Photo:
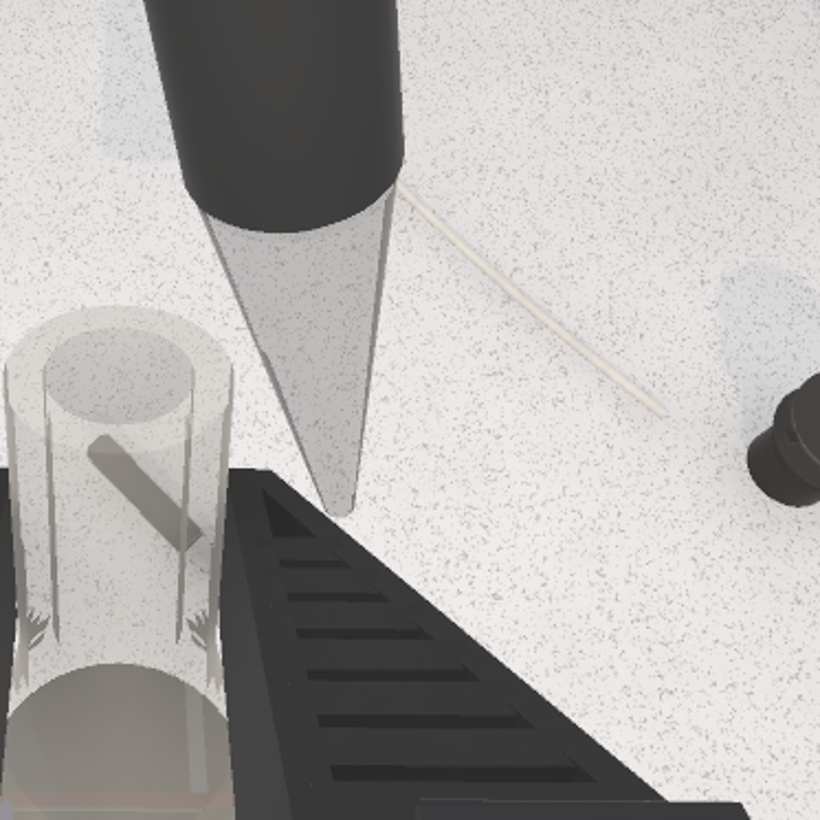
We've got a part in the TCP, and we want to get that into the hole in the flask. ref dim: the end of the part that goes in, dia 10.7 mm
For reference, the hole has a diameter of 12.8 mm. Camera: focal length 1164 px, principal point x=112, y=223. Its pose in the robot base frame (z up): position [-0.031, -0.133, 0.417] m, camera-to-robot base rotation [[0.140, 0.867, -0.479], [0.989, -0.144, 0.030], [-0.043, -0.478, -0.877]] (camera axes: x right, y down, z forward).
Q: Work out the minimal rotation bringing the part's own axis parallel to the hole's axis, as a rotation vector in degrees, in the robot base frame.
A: [-12, -9, -5]

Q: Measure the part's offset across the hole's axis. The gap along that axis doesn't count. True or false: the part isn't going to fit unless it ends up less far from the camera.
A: False

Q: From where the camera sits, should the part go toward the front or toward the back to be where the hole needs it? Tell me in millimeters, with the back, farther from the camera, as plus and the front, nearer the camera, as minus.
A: +16 mm

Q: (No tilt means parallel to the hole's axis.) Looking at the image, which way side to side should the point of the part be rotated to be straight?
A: Left

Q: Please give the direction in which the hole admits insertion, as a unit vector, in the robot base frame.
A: [0.48, -0.11, -0.87]

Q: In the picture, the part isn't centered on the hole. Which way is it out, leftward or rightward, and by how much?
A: Rightward, 17 mm

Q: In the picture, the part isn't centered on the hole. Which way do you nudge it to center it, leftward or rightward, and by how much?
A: Leftward, 17 mm

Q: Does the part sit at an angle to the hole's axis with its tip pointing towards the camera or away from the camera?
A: away

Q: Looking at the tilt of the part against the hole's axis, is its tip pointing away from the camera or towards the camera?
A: away

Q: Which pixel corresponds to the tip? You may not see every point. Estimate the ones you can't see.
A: x=339, y=504

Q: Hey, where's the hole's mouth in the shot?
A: x=118, y=373

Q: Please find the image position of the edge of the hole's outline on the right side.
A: x=194, y=379

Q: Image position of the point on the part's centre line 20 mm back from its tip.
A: x=312, y=311

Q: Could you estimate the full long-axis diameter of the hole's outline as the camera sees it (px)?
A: 151

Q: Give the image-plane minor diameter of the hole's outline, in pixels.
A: 97

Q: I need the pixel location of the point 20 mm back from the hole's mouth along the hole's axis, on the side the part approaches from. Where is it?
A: x=119, y=165

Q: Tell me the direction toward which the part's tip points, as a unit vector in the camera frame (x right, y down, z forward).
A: [0.21, 0.72, 0.66]

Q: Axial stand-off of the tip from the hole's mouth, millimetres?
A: 3 mm

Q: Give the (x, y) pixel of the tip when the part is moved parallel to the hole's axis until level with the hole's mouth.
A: x=334, y=535

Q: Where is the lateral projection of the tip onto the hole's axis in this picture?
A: x=118, y=345

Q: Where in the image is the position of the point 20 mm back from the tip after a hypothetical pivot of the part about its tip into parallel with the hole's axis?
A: x=373, y=266
